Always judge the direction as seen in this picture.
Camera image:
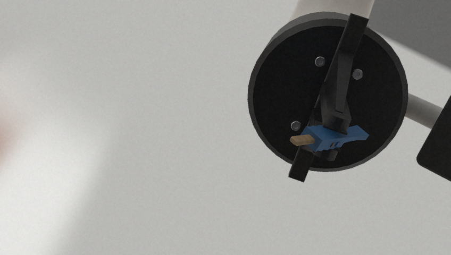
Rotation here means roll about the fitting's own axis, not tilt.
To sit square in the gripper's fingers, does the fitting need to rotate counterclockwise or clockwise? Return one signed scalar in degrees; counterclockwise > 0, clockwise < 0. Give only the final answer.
13
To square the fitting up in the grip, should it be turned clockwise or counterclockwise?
Counterclockwise
